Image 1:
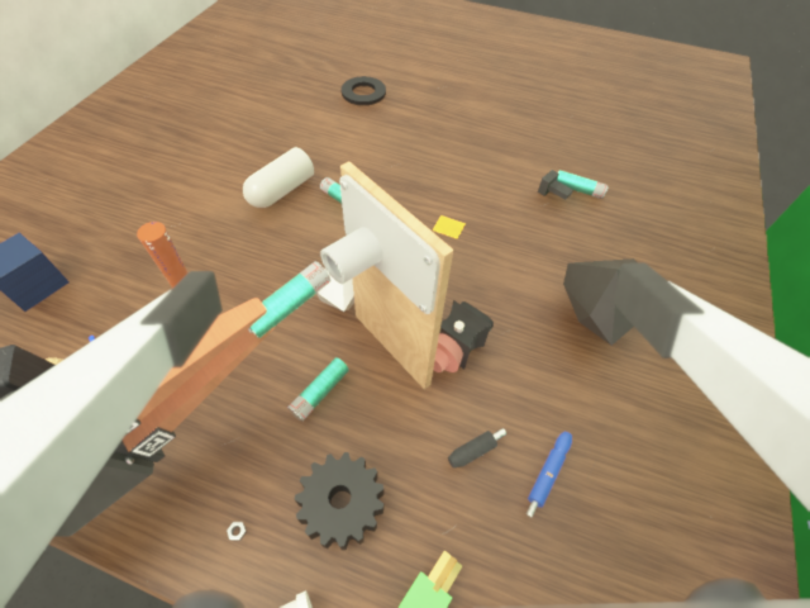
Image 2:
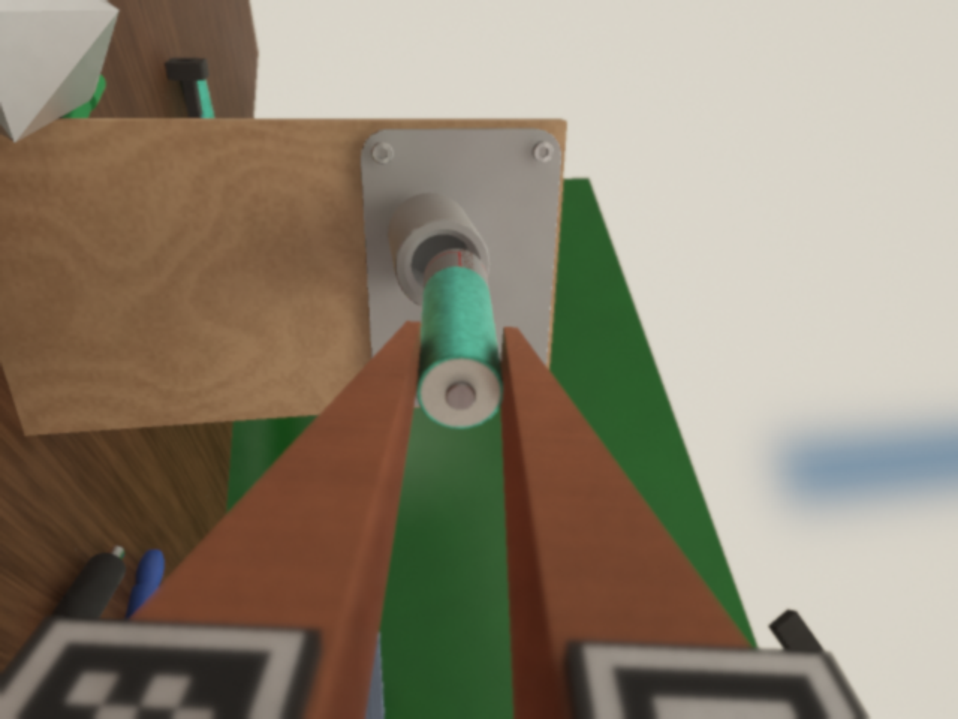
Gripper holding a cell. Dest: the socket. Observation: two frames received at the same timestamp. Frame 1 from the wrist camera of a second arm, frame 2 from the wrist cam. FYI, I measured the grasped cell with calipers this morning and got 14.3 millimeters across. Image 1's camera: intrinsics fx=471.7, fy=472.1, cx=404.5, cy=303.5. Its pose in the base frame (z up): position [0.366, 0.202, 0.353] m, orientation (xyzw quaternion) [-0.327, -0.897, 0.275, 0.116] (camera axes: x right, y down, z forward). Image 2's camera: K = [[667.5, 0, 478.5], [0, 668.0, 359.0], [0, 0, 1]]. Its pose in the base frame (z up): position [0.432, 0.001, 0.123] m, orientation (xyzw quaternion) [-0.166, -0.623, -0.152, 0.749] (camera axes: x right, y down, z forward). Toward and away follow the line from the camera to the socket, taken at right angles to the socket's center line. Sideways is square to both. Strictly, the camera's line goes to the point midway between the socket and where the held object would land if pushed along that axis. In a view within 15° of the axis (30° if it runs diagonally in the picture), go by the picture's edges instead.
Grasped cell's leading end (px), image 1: (323, 271)
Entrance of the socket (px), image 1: (332, 267)
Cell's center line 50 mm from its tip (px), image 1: (250, 328)
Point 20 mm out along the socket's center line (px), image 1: (302, 285)
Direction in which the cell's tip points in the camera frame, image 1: [0.72, -0.62, 0.30]
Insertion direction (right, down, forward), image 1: [0.76, -0.52, 0.39]
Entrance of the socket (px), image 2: (443, 266)
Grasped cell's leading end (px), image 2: (455, 278)
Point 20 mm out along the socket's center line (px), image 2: (455, 296)
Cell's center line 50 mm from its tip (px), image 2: (460, 393)
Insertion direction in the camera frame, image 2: [-0.18, -0.43, 0.88]
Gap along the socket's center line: 6.2 mm
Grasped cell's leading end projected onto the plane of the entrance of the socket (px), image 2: (451, 269)
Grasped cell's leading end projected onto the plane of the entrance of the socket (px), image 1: (332, 266)
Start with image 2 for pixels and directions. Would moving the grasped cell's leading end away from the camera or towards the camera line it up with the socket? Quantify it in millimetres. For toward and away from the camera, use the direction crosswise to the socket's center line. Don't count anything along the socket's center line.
Towards, 1.5 mm
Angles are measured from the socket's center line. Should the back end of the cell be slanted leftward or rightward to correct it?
It should be slanted rightward.
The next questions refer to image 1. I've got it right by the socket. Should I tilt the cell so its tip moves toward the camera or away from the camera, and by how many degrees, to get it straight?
Tip away from the camera, 4°
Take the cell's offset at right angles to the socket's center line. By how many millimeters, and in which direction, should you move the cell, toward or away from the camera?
2.1 mm away from the camera
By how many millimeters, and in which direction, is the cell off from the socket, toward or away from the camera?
2.1 mm toward the camera
